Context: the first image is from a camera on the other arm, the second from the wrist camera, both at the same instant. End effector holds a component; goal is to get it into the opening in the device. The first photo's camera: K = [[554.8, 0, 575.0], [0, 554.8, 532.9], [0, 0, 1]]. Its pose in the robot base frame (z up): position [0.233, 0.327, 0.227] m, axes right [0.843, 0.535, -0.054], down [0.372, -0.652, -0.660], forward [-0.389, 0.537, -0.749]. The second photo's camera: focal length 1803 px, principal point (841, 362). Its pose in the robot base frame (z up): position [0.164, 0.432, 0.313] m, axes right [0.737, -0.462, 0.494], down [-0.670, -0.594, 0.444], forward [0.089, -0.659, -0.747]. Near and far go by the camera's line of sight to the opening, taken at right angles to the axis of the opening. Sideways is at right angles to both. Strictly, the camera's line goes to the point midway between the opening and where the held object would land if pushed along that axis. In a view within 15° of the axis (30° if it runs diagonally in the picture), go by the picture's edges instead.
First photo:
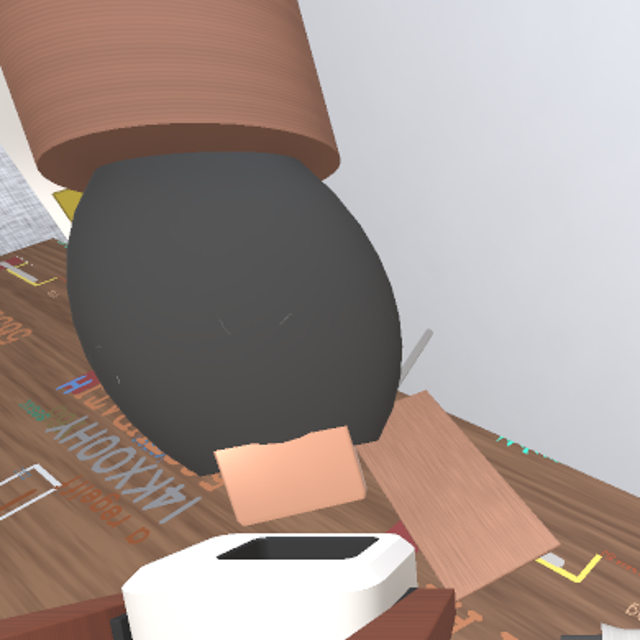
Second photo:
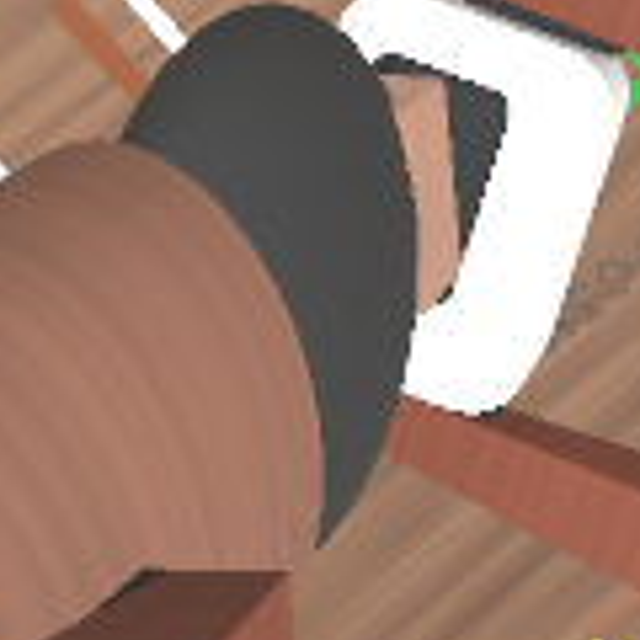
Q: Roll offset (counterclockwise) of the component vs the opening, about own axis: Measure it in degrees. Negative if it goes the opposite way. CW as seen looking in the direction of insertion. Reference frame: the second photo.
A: 20

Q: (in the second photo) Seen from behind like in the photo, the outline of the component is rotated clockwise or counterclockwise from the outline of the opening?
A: counterclockwise

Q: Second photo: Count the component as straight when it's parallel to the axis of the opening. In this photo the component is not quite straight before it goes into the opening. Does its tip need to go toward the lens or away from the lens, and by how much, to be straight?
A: Away from the lens, 10°

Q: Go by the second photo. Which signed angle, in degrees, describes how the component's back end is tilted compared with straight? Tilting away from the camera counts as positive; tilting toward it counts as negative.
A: +10°

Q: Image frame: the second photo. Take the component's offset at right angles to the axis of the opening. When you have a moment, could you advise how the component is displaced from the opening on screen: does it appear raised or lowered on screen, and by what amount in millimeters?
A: Raised, 1.2 mm

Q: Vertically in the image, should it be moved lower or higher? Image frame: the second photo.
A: Lower

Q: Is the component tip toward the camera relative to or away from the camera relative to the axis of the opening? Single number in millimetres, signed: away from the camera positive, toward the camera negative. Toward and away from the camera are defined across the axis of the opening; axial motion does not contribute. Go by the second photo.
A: -1.4

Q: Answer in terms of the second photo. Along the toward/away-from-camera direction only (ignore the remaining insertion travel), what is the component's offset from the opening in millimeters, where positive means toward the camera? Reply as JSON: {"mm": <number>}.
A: {"mm": 1.4}

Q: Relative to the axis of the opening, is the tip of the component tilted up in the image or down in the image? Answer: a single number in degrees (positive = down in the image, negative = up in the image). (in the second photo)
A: -6

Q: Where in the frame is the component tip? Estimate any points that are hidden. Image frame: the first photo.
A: (309, 508)

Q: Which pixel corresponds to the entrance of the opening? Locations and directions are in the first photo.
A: (302, 547)

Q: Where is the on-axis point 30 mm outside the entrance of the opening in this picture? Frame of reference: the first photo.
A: (277, 353)

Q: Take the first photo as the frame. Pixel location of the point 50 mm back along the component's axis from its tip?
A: (201, 163)

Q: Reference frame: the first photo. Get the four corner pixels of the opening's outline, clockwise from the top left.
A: (213, 558), (259, 537), (379, 537), (351, 558)

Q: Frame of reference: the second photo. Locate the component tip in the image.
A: (400, 172)

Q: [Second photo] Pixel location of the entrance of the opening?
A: (412, 181)

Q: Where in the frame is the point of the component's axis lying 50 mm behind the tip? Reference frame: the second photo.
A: (143, 419)

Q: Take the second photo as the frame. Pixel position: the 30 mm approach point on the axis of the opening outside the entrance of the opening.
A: (317, 240)

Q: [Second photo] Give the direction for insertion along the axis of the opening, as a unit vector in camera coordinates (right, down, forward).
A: [0.01, -0.25, 0.97]

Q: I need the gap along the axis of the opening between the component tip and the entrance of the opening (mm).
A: 6.4 mm

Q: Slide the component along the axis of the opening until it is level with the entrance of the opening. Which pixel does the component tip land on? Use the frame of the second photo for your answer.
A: (417, 162)

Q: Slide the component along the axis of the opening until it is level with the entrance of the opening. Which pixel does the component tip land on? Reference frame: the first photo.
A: (313, 547)
